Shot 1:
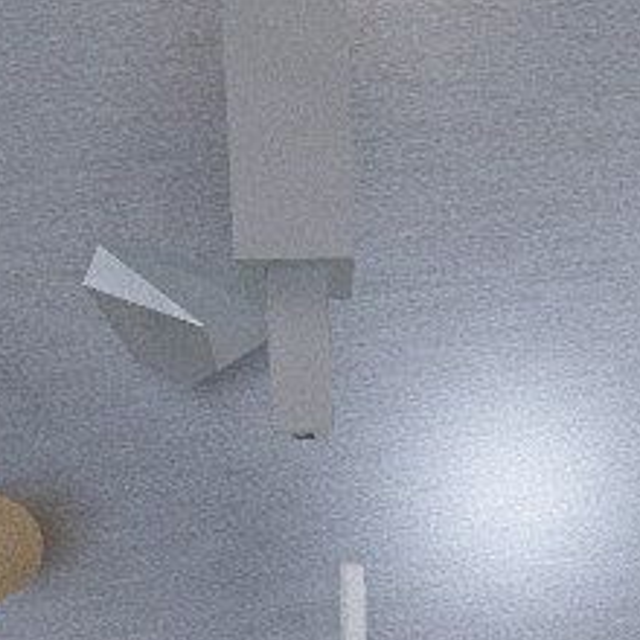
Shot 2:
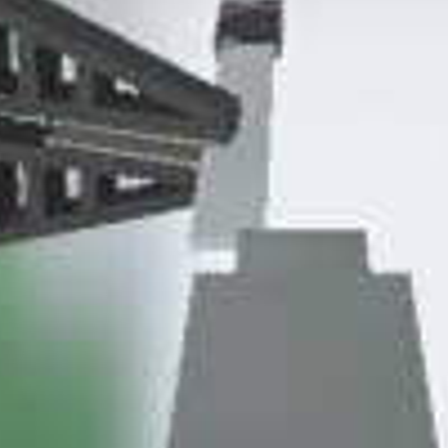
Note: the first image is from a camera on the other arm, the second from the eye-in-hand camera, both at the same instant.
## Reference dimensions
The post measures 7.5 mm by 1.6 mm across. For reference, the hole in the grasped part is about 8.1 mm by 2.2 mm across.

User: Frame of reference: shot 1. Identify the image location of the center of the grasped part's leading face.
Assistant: (304, 437)
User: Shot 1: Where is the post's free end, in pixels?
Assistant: (351, 565)
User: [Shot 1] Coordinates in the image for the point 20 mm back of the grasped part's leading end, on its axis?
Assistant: (295, 223)
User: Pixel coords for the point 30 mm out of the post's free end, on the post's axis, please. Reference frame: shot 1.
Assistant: (344, 225)
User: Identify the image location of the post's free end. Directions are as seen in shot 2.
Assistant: (227, 243)
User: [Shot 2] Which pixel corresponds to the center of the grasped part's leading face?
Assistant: (302, 255)
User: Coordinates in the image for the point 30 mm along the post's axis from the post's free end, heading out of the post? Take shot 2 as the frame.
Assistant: (210, 396)
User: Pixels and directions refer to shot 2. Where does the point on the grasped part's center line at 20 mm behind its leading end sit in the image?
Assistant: (302, 360)
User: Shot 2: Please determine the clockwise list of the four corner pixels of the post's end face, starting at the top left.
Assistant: (188, 238), (264, 233), (265, 247), (190, 252)
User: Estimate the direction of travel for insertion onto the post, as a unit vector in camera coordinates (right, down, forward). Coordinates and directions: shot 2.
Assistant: [-0.04, -0.43, 0.90]
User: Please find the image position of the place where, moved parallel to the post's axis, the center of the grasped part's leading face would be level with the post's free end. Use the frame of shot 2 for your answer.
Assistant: (302, 203)
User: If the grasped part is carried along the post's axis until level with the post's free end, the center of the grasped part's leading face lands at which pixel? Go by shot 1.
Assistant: (307, 561)
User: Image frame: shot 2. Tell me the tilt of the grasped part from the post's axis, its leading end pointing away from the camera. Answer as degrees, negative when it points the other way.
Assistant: 1
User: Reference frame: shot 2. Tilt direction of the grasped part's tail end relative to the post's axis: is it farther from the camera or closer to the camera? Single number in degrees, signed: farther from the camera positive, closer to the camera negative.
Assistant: -1
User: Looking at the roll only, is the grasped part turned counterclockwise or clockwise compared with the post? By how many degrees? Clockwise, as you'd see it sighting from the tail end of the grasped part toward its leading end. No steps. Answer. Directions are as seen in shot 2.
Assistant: 4° clockwise
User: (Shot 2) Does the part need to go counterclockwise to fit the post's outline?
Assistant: Yes
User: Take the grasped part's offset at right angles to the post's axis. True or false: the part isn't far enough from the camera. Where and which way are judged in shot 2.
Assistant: True
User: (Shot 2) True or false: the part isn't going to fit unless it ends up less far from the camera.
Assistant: False
